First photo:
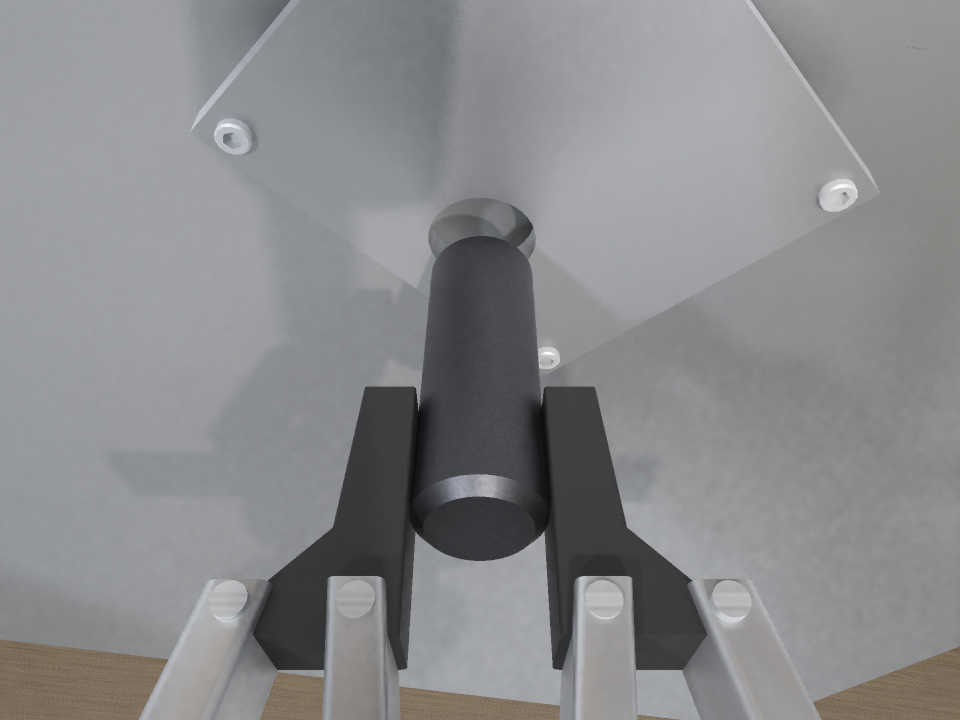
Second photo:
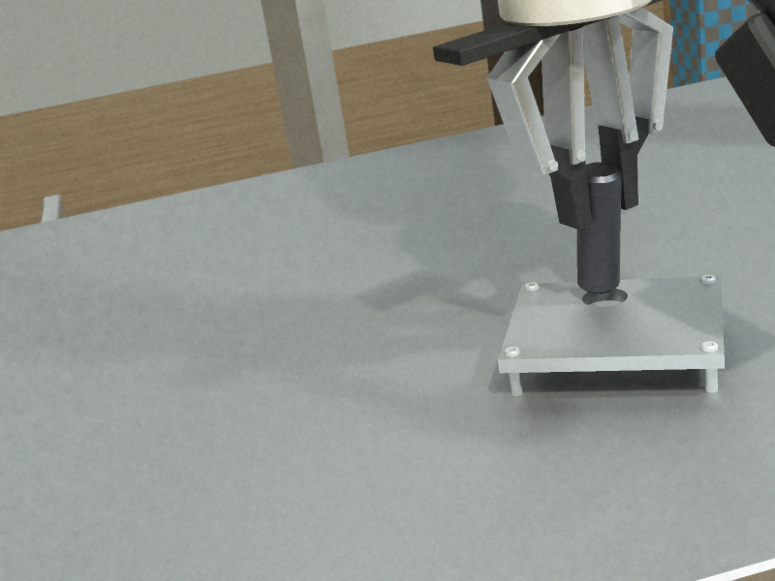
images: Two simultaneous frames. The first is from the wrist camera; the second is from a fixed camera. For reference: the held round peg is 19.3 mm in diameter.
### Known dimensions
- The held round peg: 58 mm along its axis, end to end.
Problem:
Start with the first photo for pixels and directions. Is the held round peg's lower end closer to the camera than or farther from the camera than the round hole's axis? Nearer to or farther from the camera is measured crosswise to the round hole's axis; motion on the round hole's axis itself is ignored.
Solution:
farther
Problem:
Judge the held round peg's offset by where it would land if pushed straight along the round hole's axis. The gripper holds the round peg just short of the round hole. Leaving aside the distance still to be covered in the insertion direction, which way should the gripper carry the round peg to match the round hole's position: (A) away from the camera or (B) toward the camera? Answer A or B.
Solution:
B
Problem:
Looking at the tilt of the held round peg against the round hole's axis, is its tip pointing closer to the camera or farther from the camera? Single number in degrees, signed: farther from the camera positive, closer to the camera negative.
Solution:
8
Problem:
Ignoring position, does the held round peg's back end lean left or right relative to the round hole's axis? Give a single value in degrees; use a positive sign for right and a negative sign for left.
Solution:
1
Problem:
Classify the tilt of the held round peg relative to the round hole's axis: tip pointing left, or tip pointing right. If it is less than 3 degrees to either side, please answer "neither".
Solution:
neither
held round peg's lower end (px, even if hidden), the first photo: (481, 272)
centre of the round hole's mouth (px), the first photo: (482, 240)
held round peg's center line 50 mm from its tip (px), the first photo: (479, 480)
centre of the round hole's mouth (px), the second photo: (604, 297)
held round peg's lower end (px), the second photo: (598, 285)
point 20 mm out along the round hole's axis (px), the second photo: (601, 257)
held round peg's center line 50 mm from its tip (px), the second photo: (598, 186)
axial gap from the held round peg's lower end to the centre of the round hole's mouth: 5.0 mm
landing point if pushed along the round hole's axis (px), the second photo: (599, 295)
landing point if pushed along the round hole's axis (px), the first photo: (482, 254)
